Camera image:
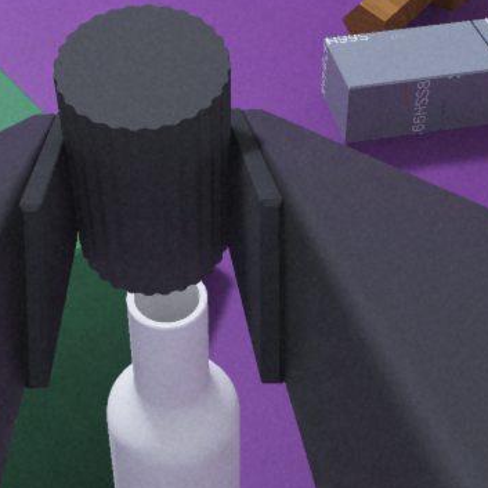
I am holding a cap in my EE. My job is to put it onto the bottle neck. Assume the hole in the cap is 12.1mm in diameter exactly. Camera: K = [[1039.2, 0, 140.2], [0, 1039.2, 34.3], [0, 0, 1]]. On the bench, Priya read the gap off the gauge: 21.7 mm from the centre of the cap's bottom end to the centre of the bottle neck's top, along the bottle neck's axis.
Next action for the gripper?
Tilt the cap's top 8° further from the camera, pivoting on its lower end. Shift the cap 1.1 mm to the right and 9.4 mm further from the camera. Then slide it straight on.
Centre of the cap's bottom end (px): (154, 230)
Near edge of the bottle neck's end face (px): (168, 328)
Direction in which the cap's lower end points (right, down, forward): [0.05, 0.73, 0.68]
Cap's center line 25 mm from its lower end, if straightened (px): (142, 50)
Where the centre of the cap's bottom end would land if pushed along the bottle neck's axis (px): (162, 355)
